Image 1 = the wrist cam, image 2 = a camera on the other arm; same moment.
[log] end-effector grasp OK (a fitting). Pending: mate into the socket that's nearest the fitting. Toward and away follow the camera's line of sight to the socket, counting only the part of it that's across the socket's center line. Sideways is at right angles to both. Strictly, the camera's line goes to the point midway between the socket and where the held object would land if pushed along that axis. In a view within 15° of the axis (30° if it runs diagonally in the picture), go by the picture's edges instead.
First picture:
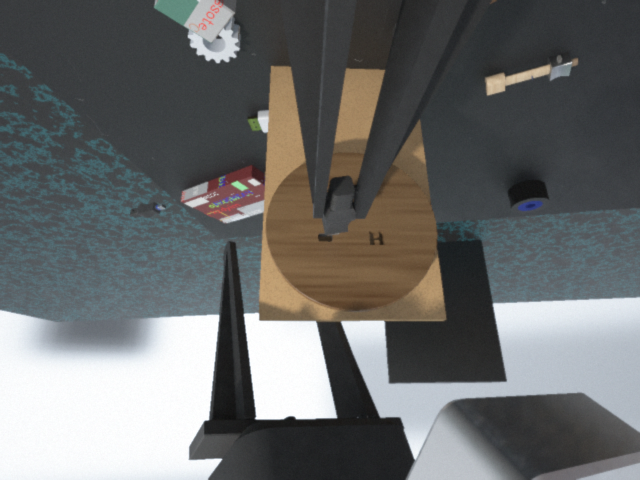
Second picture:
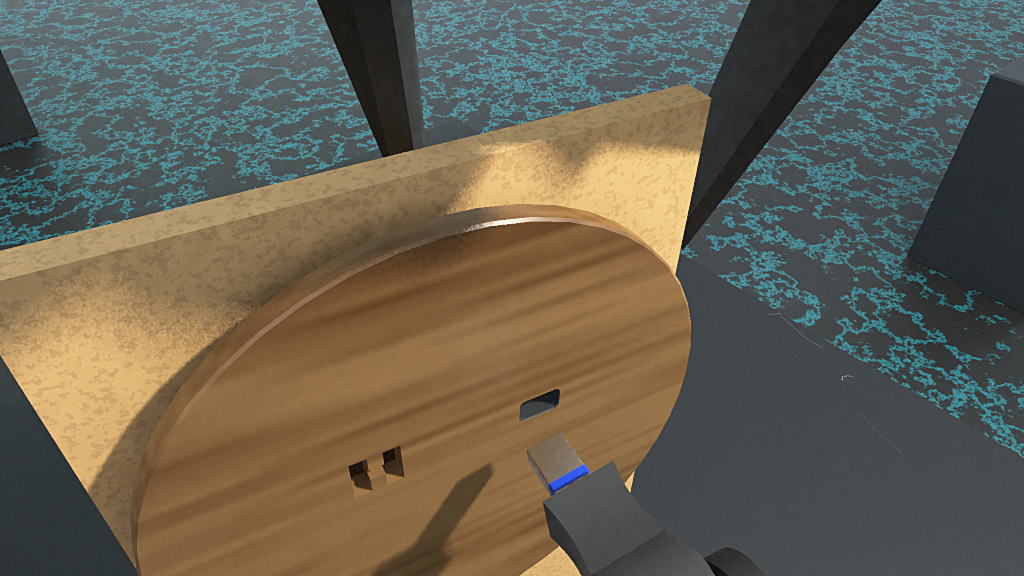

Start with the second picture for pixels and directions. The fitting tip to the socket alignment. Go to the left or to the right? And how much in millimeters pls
3.2 mm right
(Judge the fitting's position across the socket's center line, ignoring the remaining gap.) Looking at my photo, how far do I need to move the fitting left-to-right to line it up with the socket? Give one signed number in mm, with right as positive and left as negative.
+3.2 mm
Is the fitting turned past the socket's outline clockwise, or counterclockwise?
counterclockwise
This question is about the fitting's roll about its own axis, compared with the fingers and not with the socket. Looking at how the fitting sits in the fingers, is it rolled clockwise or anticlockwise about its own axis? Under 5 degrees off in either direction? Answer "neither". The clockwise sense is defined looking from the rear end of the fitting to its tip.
anticlockwise
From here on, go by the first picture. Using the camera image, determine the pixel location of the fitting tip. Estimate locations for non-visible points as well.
(332, 232)
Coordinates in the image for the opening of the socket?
(325, 237)
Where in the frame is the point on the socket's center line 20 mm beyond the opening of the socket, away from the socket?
(327, 221)
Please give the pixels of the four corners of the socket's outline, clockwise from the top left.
(318, 233), (331, 233), (332, 241), (318, 241)
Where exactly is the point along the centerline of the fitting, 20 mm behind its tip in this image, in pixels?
(336, 215)
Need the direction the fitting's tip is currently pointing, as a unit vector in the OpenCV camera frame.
[-0.05, 0.37, 0.93]
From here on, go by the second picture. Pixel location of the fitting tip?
(544, 446)
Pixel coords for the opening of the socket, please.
(539, 405)
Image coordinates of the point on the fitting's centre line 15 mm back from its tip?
(599, 525)
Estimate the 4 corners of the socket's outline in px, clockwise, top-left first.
(520, 404), (559, 388), (557, 406), (520, 422)
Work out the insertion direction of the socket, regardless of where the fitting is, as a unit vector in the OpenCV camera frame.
[-0.47, -0.57, 0.67]
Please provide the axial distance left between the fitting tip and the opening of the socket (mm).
7.4
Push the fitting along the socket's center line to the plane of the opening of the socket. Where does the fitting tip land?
(520, 413)
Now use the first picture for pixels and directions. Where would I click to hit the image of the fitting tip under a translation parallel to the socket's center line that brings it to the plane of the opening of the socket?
(331, 237)
